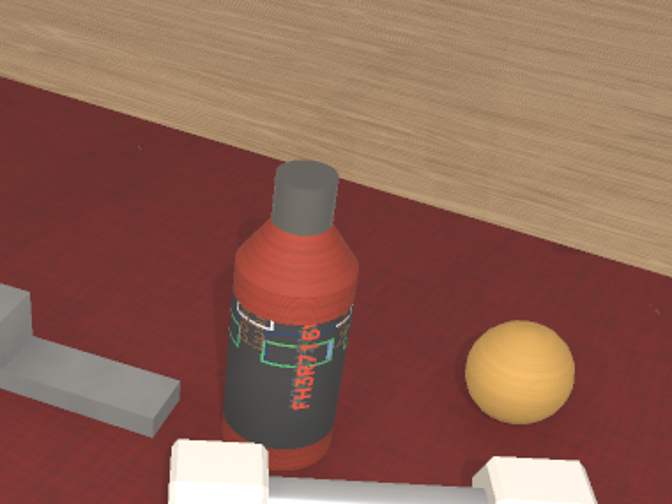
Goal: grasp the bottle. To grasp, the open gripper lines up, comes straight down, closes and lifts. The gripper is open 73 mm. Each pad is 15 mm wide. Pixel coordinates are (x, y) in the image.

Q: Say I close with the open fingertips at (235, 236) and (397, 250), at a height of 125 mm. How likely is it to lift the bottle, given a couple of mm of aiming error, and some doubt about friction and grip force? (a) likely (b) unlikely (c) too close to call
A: c
